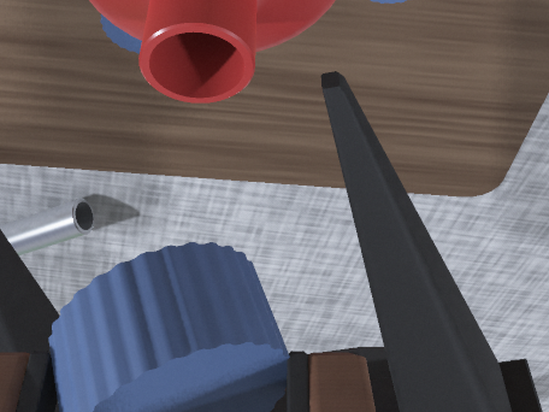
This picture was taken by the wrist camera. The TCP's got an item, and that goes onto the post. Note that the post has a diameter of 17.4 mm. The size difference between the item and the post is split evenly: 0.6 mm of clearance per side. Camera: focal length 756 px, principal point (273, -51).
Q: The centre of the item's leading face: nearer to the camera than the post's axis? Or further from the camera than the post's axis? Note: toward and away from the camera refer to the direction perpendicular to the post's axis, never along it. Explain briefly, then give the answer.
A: Leading end at (157, 311), post at (196, 66)
Gap along the axis ≈ 35.9 mm
Pushed straight on, it lands at (186, 74)
Its miss has a component of 9.3 px further from the camera
Scale that way ≈ 4.54 px/mm
Offset = 9.3 / 4.54 = 2.0 mm
=> further

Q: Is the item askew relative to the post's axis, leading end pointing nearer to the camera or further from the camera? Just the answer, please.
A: further

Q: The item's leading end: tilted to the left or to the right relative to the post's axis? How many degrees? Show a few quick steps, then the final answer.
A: Leading end at (157, 311)
10 mm back along its center line: (181, 399)
If it were straight, that would be at (145, 408)
The difference has a component of 34.6 px to the right
At about 9.7 px/mm, that's 34.6 / 9.7 = 3.6 mm
Its tail end leans asin(3.6 / 10) = 21° that way, so its leading end points to the left
=> left, 21°

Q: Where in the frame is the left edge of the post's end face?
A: (138, 60)

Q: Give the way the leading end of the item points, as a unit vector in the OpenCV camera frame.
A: [-0.36, -0.55, 0.75]

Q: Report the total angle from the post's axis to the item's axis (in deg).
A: 22°
